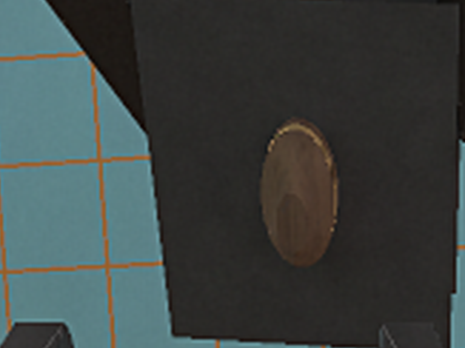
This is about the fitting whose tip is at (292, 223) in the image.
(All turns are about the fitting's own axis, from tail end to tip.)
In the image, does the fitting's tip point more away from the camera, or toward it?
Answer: toward
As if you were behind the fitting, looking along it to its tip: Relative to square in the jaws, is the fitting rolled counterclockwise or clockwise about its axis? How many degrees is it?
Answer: counterclockwise, 7.1°
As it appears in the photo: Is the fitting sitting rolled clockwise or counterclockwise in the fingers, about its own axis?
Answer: clockwise
